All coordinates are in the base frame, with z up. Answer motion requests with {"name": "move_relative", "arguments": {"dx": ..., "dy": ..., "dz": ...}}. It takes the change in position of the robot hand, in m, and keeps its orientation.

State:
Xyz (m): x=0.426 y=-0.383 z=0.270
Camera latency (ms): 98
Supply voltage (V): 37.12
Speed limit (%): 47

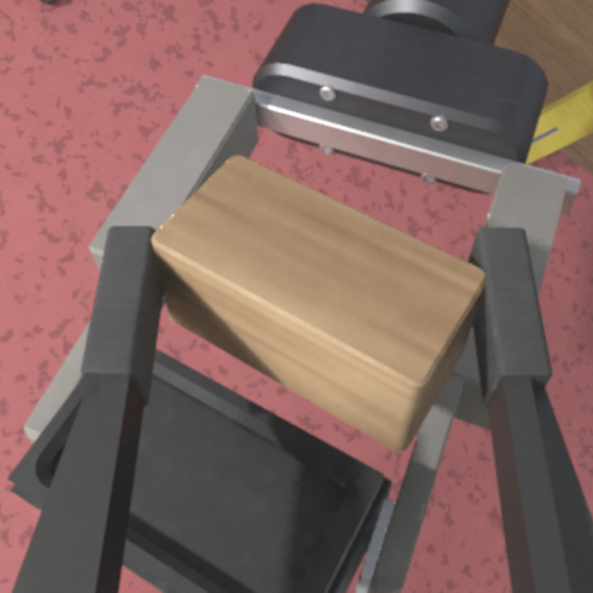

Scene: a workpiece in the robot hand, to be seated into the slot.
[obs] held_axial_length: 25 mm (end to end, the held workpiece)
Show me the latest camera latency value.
98 ms
